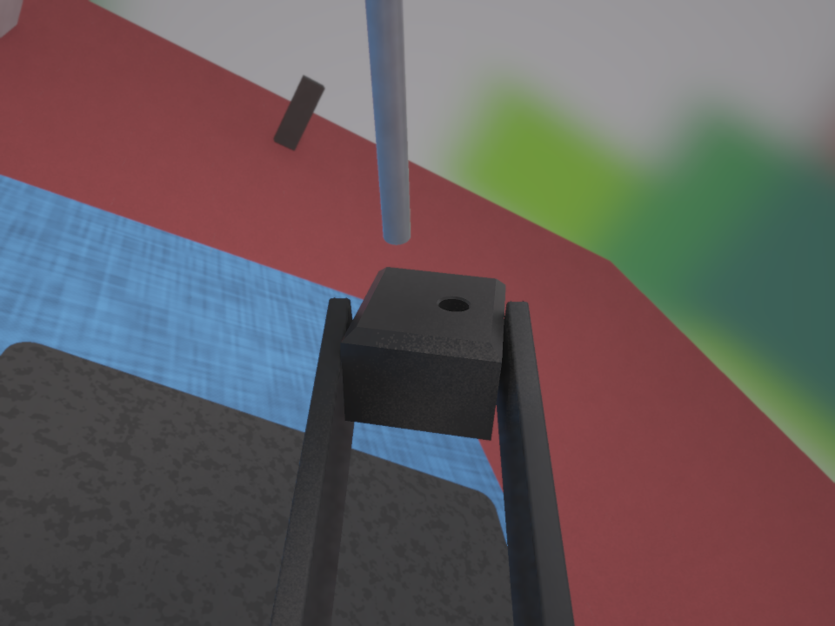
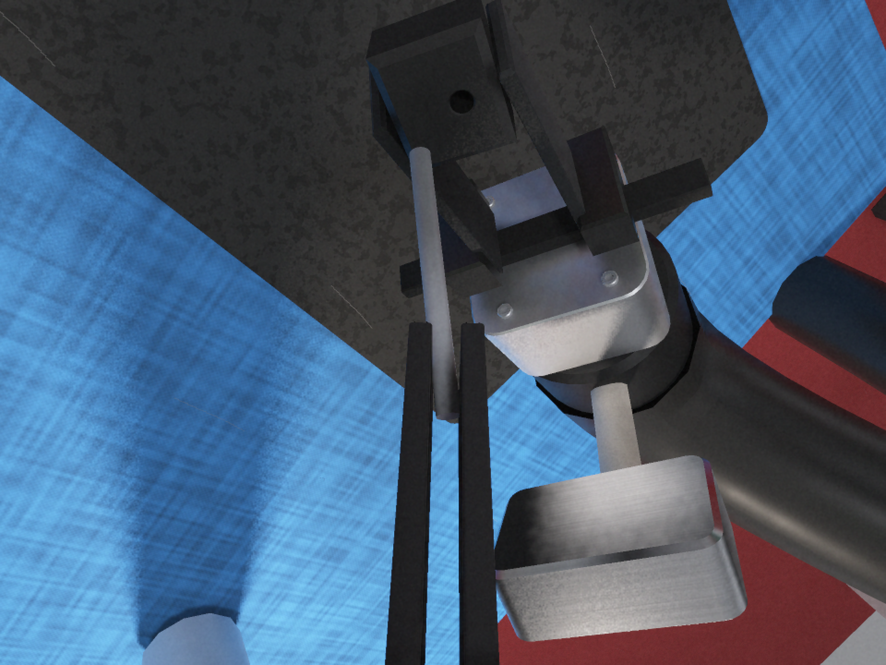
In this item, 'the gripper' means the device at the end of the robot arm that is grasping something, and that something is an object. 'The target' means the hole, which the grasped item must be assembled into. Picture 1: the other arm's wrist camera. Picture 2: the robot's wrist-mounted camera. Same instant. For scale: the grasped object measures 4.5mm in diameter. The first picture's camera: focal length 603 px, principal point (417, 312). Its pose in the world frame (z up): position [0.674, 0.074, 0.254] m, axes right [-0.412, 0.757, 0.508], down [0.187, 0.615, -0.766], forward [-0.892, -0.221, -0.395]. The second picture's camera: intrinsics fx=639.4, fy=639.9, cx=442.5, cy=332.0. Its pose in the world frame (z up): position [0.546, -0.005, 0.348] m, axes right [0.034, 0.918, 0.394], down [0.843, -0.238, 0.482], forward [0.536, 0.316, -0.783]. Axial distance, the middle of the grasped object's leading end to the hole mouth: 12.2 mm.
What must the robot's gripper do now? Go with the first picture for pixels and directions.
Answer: Swing the object's rear end 3° right and 22° farther from the camera, pivoting on its tip. Shift the object 0.0102 m right and 0.0010 m farther from the camera. Then slide it straight in.
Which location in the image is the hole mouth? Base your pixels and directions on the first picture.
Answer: (454, 303)
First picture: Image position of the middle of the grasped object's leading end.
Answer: (397, 235)
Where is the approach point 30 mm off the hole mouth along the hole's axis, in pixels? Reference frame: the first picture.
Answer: (469, 124)
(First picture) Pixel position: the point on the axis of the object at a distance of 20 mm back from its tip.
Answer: (390, 125)
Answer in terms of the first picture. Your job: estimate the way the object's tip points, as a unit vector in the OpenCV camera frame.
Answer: [0.02, 0.66, 0.75]
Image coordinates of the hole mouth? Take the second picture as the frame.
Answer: (461, 102)
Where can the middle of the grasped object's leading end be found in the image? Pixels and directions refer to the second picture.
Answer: (419, 154)
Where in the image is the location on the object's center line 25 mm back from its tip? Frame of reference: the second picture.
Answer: (431, 257)
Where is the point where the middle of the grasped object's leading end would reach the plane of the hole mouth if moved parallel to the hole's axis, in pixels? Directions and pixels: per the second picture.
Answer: (421, 125)
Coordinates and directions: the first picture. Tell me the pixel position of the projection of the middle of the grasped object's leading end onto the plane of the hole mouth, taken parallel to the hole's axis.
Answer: (394, 302)
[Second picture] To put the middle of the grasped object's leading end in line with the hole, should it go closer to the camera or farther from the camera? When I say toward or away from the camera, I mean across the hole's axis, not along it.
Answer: Closer
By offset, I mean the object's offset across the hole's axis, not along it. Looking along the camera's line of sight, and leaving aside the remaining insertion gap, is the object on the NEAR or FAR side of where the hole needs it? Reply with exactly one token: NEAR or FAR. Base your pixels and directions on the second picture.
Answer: FAR
